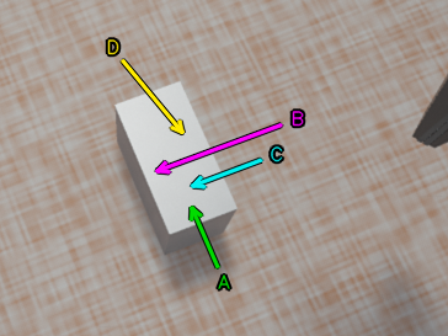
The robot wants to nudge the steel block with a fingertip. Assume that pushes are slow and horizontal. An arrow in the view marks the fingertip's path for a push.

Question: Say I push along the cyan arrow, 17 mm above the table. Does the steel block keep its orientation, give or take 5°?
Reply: No.
